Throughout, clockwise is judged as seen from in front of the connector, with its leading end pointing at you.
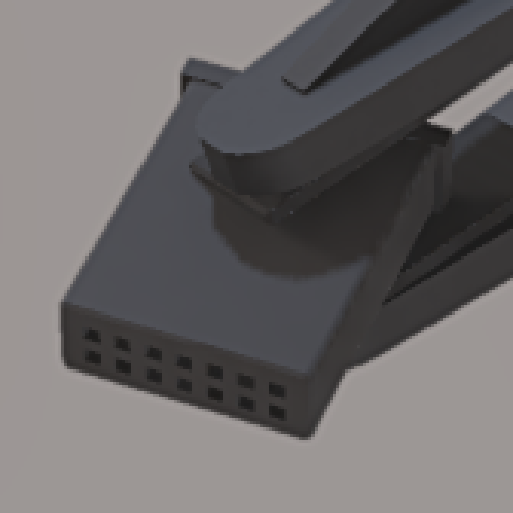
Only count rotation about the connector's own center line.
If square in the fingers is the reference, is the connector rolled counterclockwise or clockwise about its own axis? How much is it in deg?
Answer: Clockwise, 18 deg
